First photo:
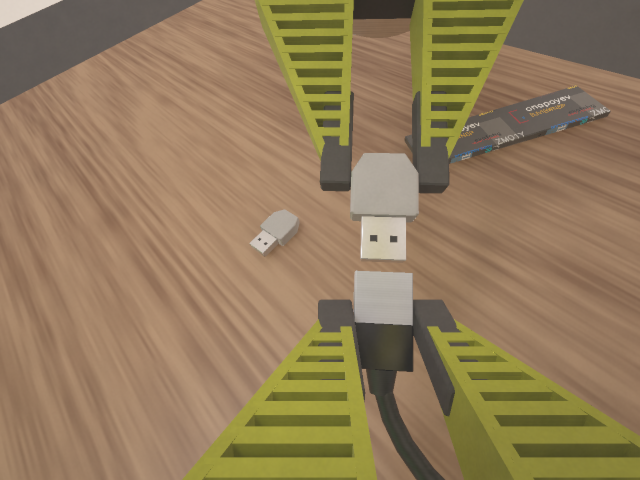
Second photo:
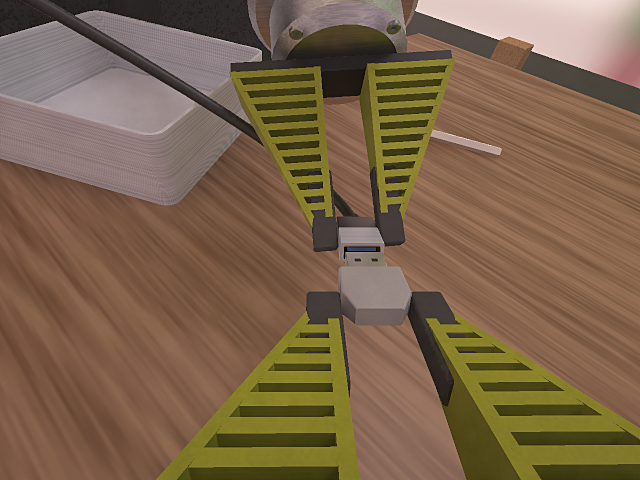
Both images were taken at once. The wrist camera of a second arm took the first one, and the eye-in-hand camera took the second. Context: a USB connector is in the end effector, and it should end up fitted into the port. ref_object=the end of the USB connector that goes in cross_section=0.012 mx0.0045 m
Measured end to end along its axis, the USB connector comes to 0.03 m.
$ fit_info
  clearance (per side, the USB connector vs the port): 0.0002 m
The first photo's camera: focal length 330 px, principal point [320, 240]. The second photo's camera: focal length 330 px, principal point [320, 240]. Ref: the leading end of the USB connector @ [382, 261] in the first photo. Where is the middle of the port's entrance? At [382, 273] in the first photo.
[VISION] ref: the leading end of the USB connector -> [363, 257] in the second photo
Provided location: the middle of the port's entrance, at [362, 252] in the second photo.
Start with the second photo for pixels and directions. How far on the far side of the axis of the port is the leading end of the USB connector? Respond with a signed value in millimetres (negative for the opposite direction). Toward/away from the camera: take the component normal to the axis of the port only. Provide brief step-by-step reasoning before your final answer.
The second photo: leading end at [363, 257], port at [362, 252]
The first photo: leading end at [382, 261], port at [382, 273]
Let g be the gap along the axis, d the offset away from the second photo's camera, and s the offset to the right in the second photo
s ≈ 0.0 mm
In the second photo it looks 1.6 mm out along the axis: 0.49 g + 0.87 d = 1.6
In the first photo it looks 3.3 mm out along the axis: 0.99 g - 0.11 d + 0.05 s = 3.3
Solving: g = 3.3 mm, d = 0.0 mm
Final answer: 0.0
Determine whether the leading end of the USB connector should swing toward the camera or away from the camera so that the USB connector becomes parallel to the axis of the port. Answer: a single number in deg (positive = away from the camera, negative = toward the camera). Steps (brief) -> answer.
If it were straight, the USB connector would be seen about 30° from end-on
It's seen about 30° from end-on
Its back end leans 30 - 30 = 0°
Final answer: 0
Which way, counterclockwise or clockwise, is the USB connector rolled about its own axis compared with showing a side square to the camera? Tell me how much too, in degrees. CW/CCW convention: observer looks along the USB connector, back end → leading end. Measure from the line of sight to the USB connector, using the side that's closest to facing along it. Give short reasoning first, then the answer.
Across its leading end, its midline runs from [345, 257] to [381, 257]
Square to the camera, that would run from [345, 262] to [381, 252]
So it's rolled about 17° clockwise
Final answer: clockwise, 17°
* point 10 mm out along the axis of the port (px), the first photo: [382, 237]
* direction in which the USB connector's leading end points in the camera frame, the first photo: [-0.05, 0.98, -0.21]
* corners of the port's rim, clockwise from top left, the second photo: [344, 246], [380, 246], [379, 259], [343, 259]
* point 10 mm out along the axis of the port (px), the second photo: [366, 267]
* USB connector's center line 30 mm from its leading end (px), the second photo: [379, 316]
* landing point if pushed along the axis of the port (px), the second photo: [362, 252]
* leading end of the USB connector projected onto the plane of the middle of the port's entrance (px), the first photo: [382, 273]
